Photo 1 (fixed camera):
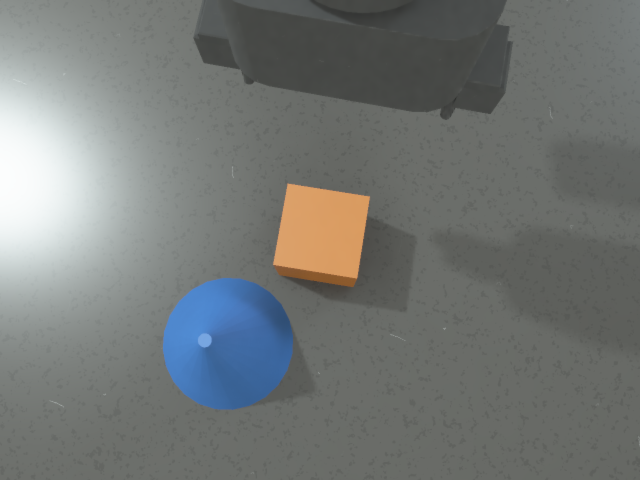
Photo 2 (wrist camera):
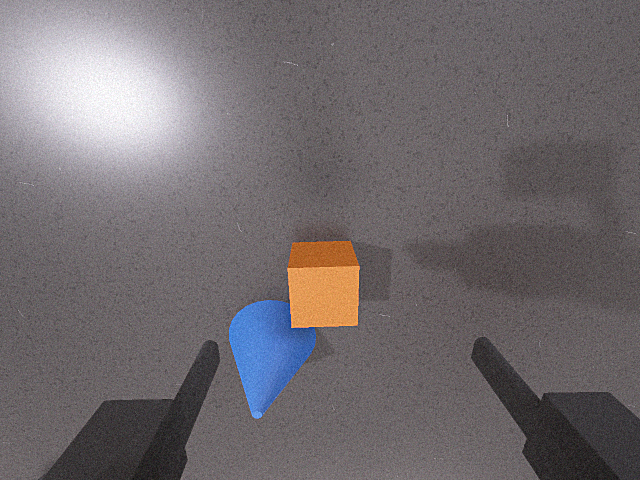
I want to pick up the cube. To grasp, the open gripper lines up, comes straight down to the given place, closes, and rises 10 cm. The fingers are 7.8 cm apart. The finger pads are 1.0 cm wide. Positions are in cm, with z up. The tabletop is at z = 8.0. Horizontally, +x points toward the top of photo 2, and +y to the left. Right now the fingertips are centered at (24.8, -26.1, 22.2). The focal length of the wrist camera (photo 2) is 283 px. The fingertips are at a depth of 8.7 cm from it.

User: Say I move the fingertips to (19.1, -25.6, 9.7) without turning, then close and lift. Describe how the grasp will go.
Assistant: It's held firmly, and lifts cleanly.

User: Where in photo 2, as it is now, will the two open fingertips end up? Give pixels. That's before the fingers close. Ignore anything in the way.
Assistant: (271, 295) and (369, 294)

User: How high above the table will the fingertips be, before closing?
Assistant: 1.7 cm

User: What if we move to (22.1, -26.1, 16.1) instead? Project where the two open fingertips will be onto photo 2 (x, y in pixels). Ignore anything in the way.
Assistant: (261, 310) and (403, 308)

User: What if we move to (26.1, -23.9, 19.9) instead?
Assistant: (175, 276) and (388, 275)
